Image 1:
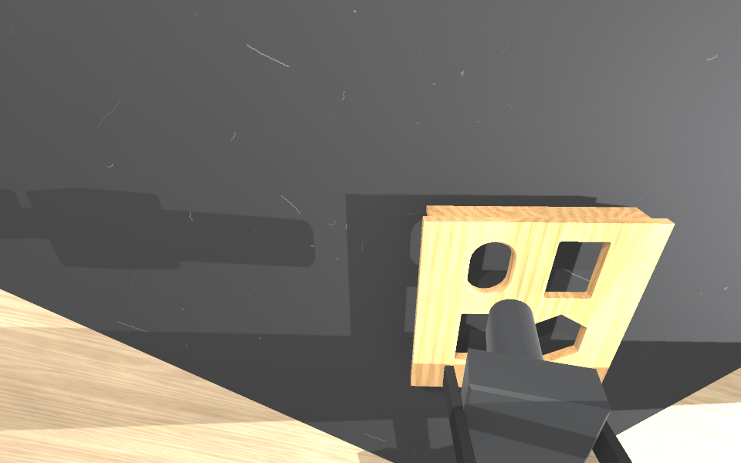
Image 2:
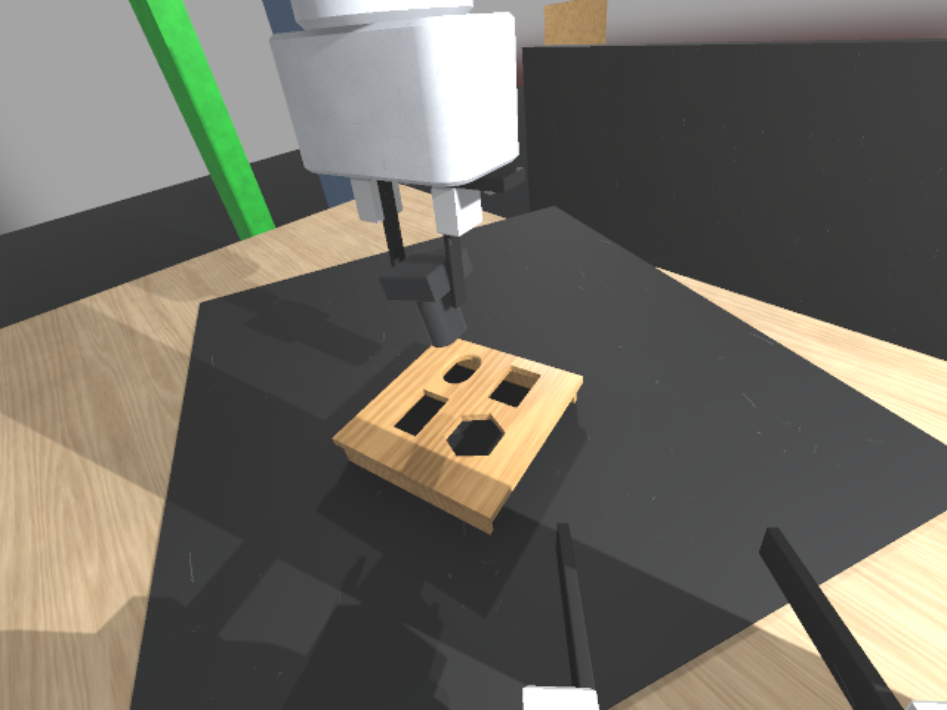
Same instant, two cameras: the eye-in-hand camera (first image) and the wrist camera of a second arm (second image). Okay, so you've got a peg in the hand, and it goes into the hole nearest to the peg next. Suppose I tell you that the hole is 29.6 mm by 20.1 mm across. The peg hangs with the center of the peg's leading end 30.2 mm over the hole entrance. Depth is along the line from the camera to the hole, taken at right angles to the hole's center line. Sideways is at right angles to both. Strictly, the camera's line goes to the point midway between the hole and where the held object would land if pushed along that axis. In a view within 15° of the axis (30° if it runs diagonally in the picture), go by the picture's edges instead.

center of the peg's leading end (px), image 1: (508, 324)
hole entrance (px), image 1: (490, 269)
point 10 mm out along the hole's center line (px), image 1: (496, 282)
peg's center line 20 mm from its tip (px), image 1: (513, 362)
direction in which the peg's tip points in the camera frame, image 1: [0.24, -0.48, 0.85]
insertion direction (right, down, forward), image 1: [0.04, -0.49, 0.87]
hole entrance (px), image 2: (460, 367)
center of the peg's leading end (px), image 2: (449, 335)
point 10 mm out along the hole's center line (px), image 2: (458, 356)
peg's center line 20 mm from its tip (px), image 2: (438, 307)
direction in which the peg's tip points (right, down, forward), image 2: [0.27, 0.81, 0.52]
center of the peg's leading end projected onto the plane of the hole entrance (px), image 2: (456, 373)
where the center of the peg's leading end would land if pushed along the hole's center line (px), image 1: (489, 279)
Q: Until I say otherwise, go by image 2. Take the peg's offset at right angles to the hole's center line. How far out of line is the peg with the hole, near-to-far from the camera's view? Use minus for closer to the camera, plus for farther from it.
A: -4.4 mm
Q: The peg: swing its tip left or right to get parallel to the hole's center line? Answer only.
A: left
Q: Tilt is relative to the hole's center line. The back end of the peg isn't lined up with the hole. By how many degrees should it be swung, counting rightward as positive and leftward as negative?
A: +8°
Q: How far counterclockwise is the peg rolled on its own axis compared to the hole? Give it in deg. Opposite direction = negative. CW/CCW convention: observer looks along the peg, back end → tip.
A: 0
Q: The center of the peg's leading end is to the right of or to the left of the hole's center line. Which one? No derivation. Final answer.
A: left
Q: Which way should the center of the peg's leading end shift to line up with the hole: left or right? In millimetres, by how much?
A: 3.5 mm right
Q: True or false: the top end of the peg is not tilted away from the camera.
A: False
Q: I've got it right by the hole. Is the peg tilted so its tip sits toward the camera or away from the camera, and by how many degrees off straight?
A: Tip toward the camera, 8°
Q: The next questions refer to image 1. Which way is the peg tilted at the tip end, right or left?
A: Right
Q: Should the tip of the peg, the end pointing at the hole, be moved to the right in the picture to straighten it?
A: No
